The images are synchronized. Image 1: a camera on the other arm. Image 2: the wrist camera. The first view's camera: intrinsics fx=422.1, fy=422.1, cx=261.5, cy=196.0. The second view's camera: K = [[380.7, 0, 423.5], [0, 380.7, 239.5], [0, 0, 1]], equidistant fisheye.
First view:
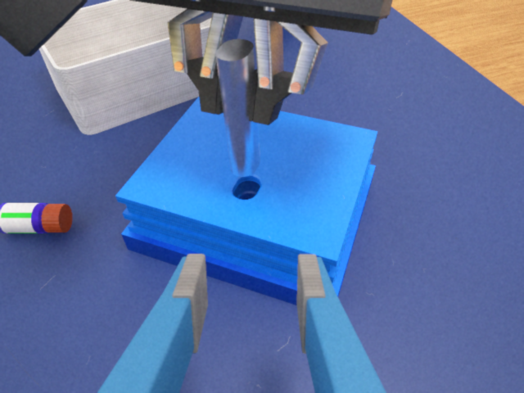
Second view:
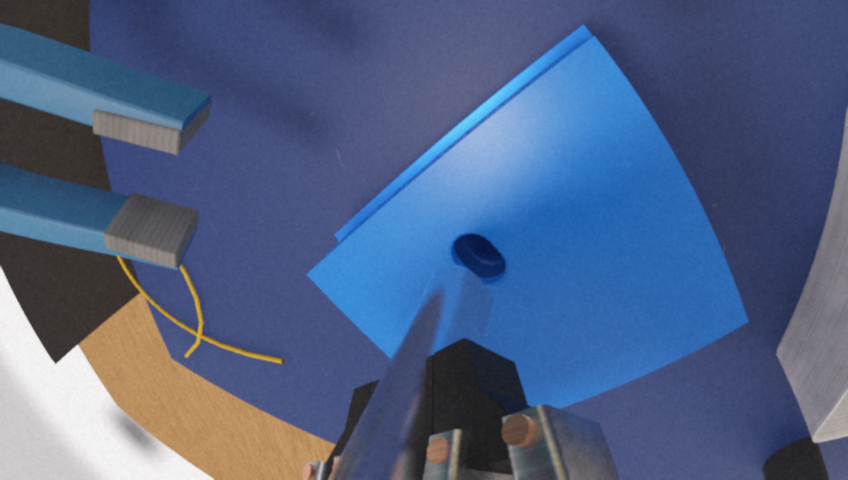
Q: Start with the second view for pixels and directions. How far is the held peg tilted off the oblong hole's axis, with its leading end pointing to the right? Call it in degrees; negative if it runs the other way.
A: -0.8
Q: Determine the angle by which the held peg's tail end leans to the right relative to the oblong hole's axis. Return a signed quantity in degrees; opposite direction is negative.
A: 0.8
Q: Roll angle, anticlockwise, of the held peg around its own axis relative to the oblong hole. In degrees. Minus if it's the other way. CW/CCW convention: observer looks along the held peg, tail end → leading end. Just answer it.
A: 1.1
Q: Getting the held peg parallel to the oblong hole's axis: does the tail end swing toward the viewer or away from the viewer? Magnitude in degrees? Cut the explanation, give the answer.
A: 1.1° away
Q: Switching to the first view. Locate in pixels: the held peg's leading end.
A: (245, 164)
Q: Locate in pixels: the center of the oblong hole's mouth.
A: (246, 186)
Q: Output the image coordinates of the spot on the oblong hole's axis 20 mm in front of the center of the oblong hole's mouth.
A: (245, 162)
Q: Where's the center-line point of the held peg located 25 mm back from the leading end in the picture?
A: (242, 130)
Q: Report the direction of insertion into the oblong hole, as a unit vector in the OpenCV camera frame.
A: [0.02, 0.68, 0.73]
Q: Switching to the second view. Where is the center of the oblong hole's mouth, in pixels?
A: (477, 261)
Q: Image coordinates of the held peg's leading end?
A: (462, 293)
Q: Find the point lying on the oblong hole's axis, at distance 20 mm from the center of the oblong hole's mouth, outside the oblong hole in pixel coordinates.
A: (465, 296)
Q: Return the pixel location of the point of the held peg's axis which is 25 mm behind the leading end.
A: (441, 351)
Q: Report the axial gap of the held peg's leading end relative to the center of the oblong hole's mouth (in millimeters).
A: 19.4
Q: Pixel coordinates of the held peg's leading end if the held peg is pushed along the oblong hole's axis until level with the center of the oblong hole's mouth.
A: (474, 260)
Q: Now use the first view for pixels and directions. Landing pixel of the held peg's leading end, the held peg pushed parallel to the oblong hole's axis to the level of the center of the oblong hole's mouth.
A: (246, 187)
